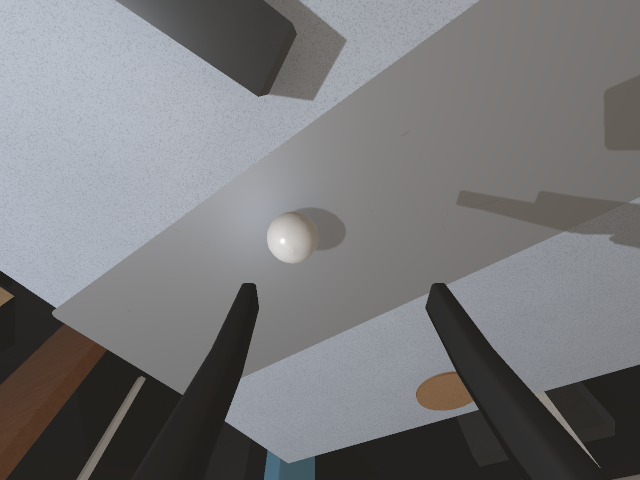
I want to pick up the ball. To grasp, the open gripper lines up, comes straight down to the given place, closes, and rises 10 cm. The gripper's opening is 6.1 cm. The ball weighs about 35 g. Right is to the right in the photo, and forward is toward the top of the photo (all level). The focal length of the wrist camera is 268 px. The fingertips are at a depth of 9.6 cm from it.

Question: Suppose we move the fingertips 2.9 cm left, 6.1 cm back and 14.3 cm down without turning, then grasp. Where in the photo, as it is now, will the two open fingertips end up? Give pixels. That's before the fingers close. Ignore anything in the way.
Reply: [263, 240] and [328, 241]

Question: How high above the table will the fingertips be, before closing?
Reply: 2.8 cm

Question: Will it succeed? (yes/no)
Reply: yes

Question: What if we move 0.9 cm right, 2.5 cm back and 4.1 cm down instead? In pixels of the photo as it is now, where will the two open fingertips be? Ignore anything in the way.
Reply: [294, 279] and [408, 279]

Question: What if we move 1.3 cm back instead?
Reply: [261, 323] and [421, 323]
